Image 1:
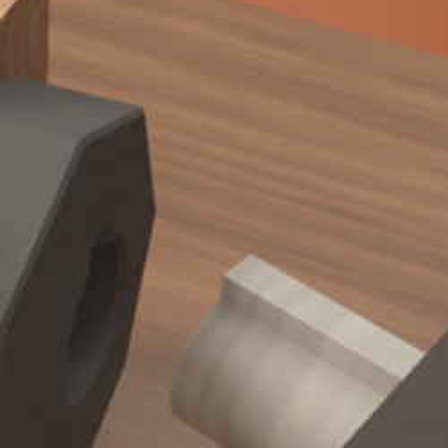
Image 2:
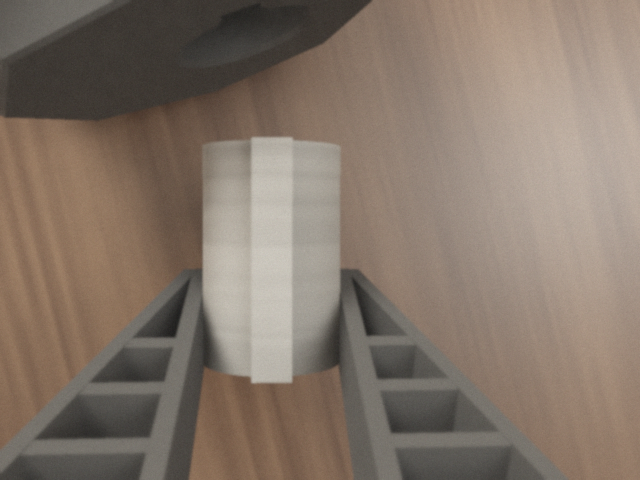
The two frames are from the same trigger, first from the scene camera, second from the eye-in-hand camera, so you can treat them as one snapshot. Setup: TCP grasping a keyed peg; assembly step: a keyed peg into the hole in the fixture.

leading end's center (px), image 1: (221, 348)
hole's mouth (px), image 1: (96, 321)
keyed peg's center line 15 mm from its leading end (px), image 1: (311, 403)
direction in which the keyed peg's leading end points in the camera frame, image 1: [-0.73, -0.52, 0.44]
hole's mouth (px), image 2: (246, 38)
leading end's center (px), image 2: (271, 146)
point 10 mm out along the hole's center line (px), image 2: (266, 94)
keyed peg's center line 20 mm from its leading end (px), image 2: (271, 267)
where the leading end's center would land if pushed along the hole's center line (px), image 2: (232, 36)
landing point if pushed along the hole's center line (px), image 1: (91, 311)
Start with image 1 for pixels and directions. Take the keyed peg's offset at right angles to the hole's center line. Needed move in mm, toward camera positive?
-4.1 mm
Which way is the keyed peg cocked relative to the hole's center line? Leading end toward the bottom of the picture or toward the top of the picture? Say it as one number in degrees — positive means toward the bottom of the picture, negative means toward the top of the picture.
-14.7
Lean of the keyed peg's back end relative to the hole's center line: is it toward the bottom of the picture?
yes
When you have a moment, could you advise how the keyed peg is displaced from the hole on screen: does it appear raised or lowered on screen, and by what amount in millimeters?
Raised, 1.1 mm
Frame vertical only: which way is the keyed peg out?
Toward the top
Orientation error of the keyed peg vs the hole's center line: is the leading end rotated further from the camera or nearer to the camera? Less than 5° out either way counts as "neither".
further
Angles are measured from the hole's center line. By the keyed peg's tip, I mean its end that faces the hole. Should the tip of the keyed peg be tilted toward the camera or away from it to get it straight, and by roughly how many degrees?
Toward the camera, 13.5°
